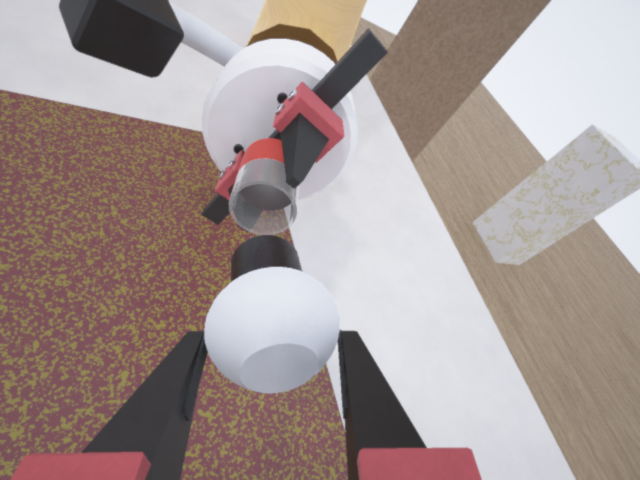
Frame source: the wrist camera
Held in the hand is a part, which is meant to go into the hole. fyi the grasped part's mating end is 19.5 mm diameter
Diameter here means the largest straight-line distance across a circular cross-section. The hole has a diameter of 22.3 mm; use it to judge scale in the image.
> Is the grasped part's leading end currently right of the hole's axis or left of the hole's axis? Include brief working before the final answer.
Tip at (265, 261), hole at (263, 209)
Gap along the axis ≈ 30.2 mm
Pushed straight in, it lands at (274, 200)
Its miss has a component of 9.8 px right
Scale that way ≈ 2.81 px/mm
Offset = 9.8 / 2.81 = 3.5 mm
Answer: right
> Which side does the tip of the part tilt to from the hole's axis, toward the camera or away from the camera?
away
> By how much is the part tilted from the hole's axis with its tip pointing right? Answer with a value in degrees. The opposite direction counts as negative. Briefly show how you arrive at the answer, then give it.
Tip at (265, 261)
30 mm back along its center line: (276, 343)
If it were straight, that would be at (250, 354)
The difference has a component of 22.9 px right
At about 4.43 px/mm, that's 22.9 / 4.43 = 5.2 mm
Its rear end leans asin(5.2 / 30) = 10° that way, so its tip points left
Answer: -10
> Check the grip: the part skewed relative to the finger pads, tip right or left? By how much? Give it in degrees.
left, 11°
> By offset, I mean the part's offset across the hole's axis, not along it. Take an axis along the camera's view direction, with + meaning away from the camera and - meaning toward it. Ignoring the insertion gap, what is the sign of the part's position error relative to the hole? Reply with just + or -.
-
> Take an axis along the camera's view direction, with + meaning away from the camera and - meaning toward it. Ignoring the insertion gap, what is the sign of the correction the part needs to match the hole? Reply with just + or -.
+
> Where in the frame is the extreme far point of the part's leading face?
(261, 284)
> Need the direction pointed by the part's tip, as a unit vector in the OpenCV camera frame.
[-0.21, -0.57, 0.80]
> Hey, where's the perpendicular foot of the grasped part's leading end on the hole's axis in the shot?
(251, 271)
